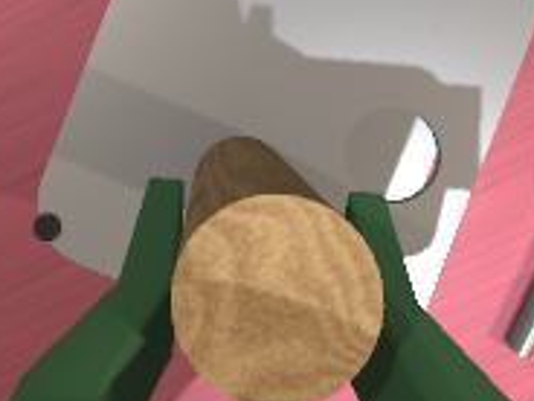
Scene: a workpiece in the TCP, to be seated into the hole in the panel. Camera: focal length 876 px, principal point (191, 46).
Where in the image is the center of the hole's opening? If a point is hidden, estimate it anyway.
(391, 155)

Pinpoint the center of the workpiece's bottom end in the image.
(241, 183)

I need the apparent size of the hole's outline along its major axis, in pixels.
98 px

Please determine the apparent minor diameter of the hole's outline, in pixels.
96 px

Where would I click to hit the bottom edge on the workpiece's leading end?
(241, 231)

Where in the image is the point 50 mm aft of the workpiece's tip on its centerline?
(250, 215)

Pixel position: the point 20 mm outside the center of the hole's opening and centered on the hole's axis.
(406, 166)

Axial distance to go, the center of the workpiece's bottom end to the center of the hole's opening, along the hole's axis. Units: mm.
Hard to tell when looking along the axis: about 0 to 16 mm. A look from the side would settle it.

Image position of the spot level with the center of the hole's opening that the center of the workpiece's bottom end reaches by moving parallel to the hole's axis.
(241, 180)

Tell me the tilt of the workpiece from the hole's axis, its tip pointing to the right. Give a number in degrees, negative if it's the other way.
-3

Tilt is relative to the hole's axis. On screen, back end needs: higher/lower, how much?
Lower, 2°

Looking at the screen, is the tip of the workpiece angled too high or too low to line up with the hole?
Too low

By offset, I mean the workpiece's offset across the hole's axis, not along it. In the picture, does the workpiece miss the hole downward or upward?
It misses downward in the picture.

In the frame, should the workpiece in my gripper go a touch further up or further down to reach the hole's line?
up
